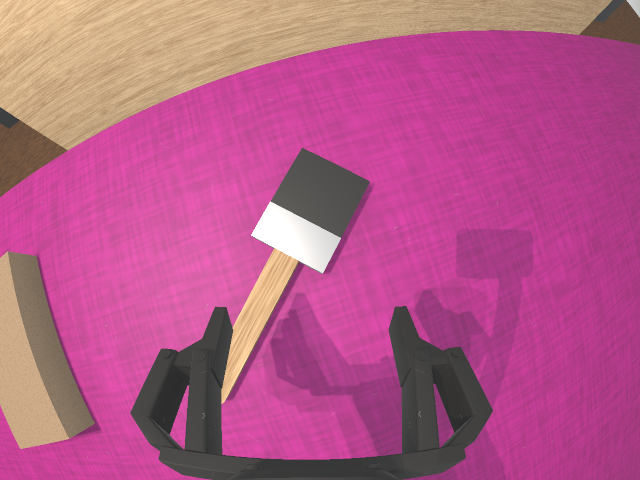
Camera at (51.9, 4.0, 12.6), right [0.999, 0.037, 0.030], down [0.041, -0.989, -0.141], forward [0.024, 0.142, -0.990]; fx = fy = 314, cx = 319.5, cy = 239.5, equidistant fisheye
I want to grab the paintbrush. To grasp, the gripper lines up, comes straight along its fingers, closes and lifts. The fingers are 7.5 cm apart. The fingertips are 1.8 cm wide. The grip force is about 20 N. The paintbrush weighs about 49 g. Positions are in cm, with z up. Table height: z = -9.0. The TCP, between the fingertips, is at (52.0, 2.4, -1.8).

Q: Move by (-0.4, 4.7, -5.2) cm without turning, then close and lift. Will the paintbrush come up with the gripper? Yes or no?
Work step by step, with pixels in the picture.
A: Open fingertips: (248, 235) and (366, 235)
Their height above the table: 2.1 cm
Way in: clear.
Between the pads: nothing. They close 0.2 cm short of it.
Answer: No

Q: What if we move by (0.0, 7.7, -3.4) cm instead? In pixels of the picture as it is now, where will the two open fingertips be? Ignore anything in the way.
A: (253, 181) and (378, 181)

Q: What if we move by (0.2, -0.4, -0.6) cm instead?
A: (237, 325) and (392, 324)

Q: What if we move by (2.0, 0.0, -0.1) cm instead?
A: (273, 322) and (430, 318)
